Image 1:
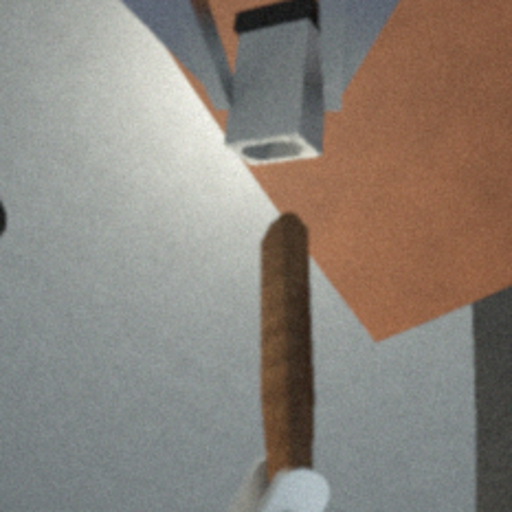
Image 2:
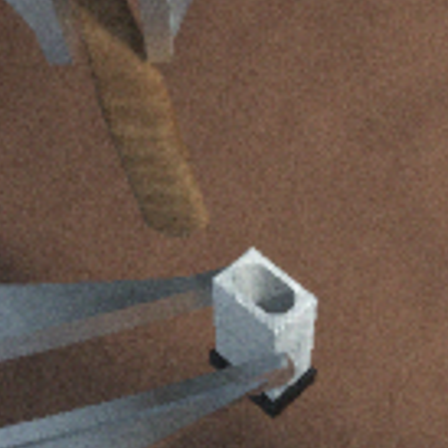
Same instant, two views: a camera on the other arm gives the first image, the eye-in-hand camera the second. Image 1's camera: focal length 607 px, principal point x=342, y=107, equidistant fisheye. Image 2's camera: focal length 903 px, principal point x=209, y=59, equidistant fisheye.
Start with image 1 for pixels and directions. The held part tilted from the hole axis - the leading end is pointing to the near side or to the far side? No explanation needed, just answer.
Far side

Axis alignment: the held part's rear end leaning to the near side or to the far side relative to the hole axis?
Near side

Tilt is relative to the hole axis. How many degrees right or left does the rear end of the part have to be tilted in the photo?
4° left.

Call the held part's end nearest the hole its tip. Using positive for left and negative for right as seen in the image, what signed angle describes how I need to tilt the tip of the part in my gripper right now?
-4°

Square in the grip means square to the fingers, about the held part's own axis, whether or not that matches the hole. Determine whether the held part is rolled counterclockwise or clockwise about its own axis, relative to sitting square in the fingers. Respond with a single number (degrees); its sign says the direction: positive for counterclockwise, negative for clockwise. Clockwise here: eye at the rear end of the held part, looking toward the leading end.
-14

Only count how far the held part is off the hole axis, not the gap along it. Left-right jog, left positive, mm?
4 mm

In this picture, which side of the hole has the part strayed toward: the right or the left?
It has strayed toward the right.

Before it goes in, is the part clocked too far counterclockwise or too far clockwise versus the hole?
counterclockwise

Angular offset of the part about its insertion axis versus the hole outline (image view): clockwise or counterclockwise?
counterclockwise

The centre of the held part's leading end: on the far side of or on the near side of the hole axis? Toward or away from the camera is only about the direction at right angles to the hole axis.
Near side
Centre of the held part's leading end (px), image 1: x=283, y=220
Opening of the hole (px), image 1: x=272, y=151
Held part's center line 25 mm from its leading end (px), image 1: x=285, y=329
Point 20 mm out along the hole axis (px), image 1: x=266, y=222
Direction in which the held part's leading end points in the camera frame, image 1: [-0.06, -0.80, 0.60]
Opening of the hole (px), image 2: x=264, y=288
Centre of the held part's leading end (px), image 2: x=180, y=230
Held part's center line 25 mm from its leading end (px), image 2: x=153, y=153
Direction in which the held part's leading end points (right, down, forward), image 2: [0.20, 0.75, 0.62]
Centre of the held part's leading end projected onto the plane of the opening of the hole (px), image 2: x=186, y=291
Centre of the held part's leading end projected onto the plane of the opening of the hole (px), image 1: x=291, y=120
